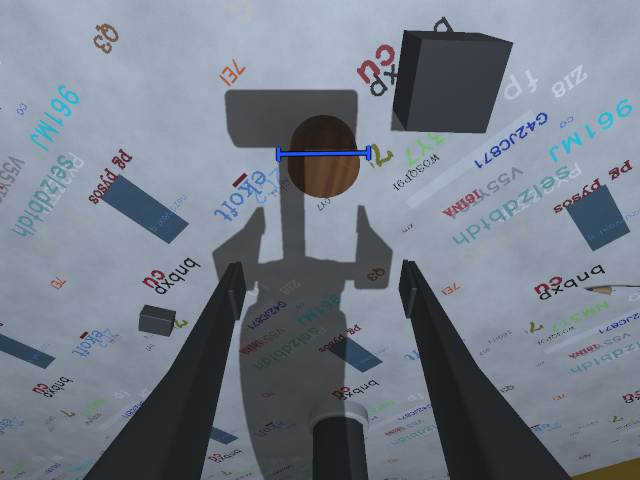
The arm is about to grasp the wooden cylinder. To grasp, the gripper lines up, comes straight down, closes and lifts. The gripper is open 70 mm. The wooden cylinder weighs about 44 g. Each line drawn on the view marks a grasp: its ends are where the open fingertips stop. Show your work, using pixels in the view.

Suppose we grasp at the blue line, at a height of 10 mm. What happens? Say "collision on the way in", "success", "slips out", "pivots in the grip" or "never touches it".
Open fingertips: (278, 154) and (368, 152)
Way in: clear.
The fingers overlap it by 24 mm from their tips.
Width at the pads: 52 mm
Once gripped, the pads press on it head-on.
Weight: about 44 g
Center of mass: (323, 156), 0 mm horizontally from the middle of where it's gripped
The pads can hold that.
Answer: success
